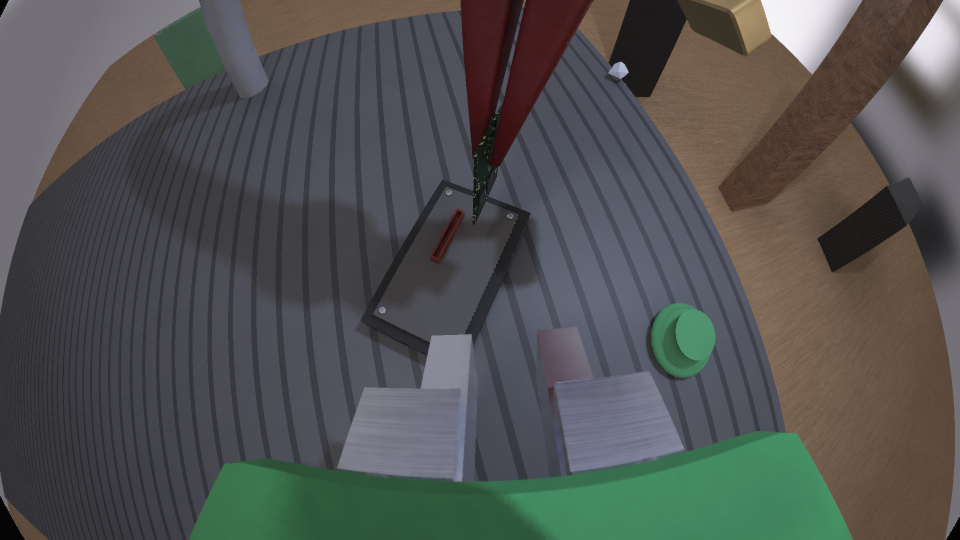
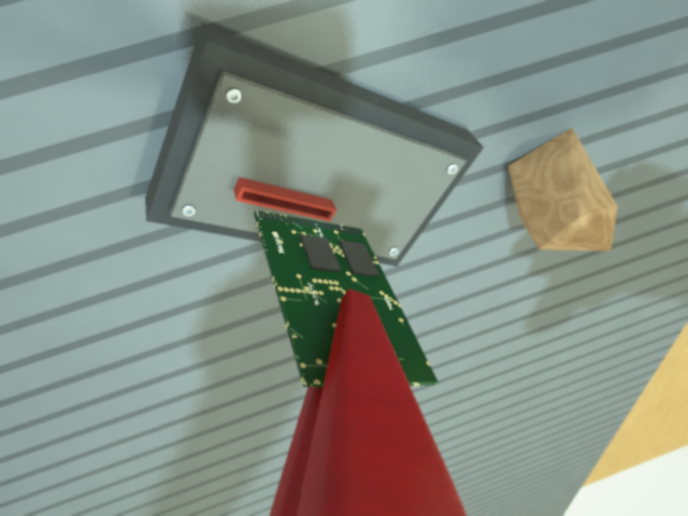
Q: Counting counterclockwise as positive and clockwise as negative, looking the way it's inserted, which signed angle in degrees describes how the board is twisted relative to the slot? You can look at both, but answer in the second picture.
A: 3°
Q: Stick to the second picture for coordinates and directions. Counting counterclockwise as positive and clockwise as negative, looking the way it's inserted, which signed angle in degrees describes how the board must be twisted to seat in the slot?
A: -3°
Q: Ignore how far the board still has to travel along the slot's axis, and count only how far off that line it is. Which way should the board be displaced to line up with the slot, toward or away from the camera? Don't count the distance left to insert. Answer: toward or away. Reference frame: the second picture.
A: away
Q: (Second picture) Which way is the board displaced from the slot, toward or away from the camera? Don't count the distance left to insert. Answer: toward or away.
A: toward
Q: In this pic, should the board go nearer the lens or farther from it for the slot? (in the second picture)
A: Farther
